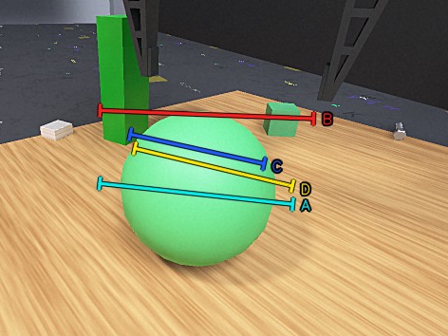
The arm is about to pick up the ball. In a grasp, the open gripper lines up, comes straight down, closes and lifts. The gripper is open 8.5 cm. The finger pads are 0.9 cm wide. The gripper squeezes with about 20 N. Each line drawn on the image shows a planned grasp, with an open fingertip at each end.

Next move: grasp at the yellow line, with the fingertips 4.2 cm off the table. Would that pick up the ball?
Yes.
